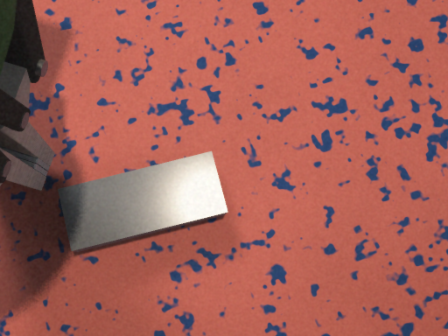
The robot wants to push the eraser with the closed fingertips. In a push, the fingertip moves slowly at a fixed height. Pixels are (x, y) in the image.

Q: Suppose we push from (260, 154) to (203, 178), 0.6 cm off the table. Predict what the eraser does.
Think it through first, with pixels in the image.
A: In the image, it goes mostly left.
The center of mass is at (143, 202).
The push's line passes through the center of mass.
Pushing left, through the center of mass, slides it with almost no turn.
Answer: It slides along with almost no turn.
